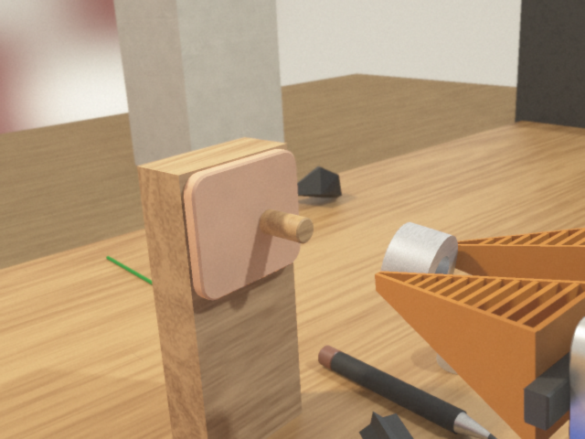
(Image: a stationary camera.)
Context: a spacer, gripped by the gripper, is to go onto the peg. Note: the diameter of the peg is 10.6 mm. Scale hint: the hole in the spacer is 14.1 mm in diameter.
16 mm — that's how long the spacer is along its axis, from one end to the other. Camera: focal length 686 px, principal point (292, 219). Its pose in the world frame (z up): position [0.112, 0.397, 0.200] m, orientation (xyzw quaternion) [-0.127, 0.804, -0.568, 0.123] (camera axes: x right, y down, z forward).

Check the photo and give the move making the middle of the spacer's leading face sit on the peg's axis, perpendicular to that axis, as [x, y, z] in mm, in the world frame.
[-0.7, -1.9, 1.6]
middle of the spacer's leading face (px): (398, 260)
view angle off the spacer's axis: 69.7°
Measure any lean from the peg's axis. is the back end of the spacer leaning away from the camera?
yes
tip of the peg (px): (306, 230)
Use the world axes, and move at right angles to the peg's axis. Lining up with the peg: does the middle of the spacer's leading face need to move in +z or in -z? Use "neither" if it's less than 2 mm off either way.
neither
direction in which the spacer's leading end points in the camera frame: [-0.82, -0.28, 0.50]
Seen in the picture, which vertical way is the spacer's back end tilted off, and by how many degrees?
Down, 4.4°
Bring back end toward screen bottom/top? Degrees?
Toward screen top, 4.4°
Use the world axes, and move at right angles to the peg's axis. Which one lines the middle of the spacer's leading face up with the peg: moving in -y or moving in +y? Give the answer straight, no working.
-y
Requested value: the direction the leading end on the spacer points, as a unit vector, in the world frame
[0.96, -0.25, 0.15]
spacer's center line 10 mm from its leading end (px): (424, 270)
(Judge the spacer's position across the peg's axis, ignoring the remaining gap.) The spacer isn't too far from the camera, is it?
No, it isn't.
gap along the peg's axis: 44.7 mm
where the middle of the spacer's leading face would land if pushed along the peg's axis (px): (302, 236)
